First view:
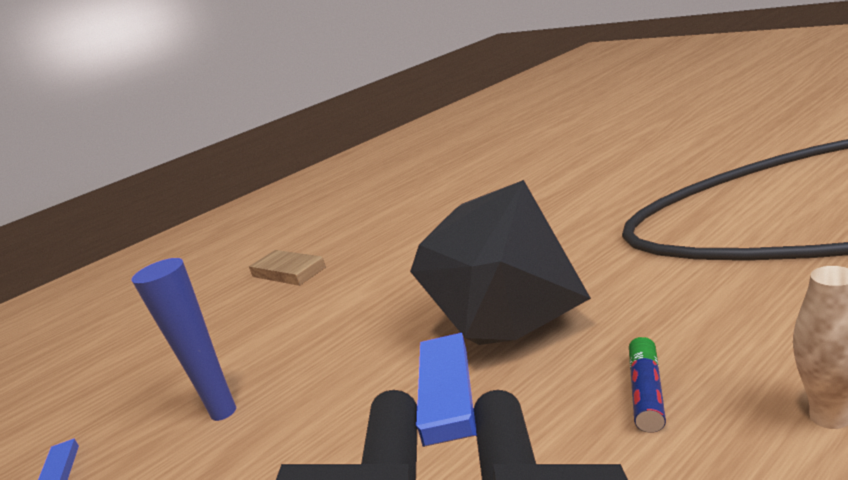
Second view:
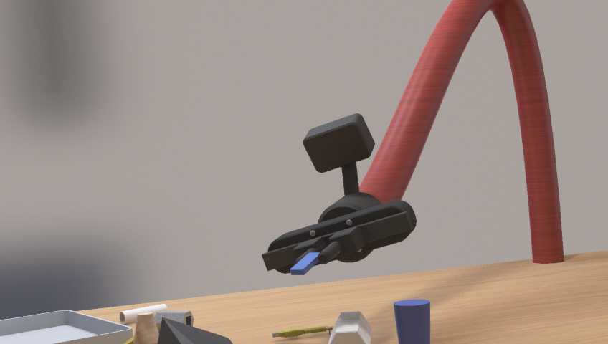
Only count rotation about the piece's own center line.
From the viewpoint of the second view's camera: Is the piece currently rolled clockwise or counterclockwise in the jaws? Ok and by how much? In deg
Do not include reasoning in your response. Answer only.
Clockwise, 14°

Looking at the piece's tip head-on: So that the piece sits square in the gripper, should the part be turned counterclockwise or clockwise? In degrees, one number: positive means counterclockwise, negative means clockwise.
14

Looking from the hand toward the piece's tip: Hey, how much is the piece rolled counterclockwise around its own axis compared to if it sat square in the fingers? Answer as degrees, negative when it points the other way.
14

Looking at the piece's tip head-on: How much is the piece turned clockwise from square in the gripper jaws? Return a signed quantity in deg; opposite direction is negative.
14
